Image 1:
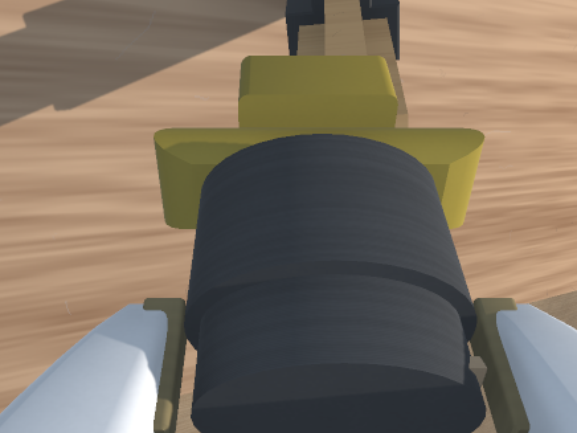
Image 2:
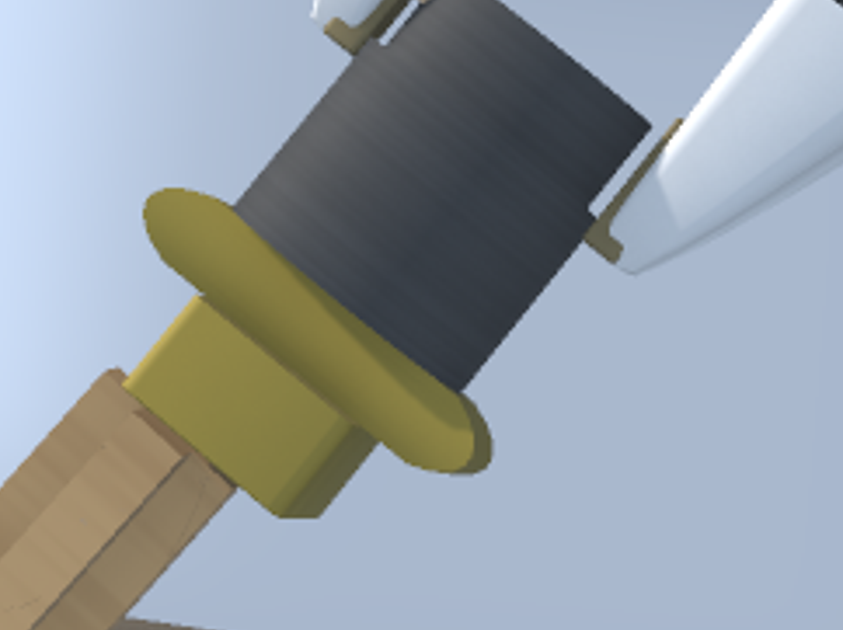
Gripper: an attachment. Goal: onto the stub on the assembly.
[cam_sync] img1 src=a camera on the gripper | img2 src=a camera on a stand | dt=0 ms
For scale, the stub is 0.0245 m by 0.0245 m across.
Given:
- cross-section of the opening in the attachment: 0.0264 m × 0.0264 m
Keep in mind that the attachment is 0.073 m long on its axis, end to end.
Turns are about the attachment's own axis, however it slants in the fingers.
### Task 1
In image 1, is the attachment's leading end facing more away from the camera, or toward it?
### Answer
away
